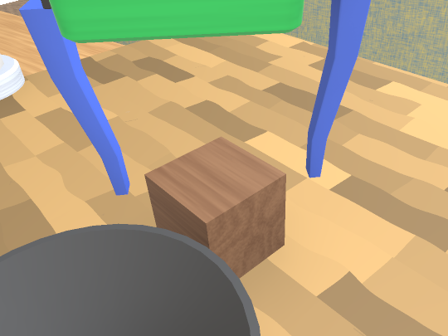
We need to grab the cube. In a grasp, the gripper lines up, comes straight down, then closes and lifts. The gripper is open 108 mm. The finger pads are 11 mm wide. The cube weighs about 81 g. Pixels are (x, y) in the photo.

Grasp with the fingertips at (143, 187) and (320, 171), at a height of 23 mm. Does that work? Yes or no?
No
